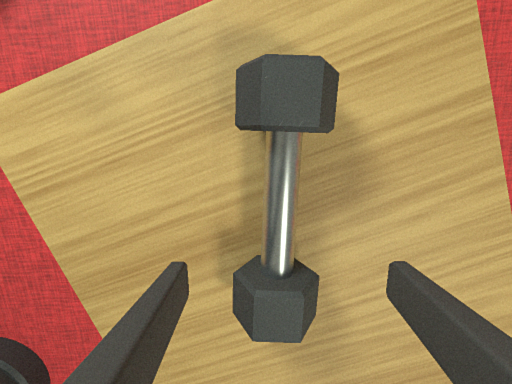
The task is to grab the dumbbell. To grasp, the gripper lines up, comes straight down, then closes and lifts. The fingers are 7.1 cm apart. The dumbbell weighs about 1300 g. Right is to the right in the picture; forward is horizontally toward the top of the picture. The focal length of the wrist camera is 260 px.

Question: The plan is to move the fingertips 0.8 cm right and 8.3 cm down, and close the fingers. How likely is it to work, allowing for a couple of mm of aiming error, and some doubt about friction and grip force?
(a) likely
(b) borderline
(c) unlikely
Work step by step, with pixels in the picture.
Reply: Open fingertips: (232, 210) and (339, 209)
Their height above the table: 3.5 cm
Way in: clear.
The fingers overlap it by 0.5 cm from their tips.
They meet a corner or a slope.
That's too steep for friction to hold.
Answer: c

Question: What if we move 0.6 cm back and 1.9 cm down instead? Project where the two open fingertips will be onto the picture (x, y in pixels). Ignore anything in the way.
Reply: (200, 266) and (364, 266)

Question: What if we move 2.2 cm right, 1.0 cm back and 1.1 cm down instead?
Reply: (250, 286) and (425, 286)

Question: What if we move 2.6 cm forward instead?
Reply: (183, 209) and (396, 208)

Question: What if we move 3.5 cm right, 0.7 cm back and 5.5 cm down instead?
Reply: (275, 236) and (400, 236)

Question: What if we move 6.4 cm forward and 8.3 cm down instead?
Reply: (217, 110) and (333, 109)

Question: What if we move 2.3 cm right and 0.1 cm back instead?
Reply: (253, 281) and (453, 281)

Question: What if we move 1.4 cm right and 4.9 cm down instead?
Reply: (237, 228) and (368, 228)
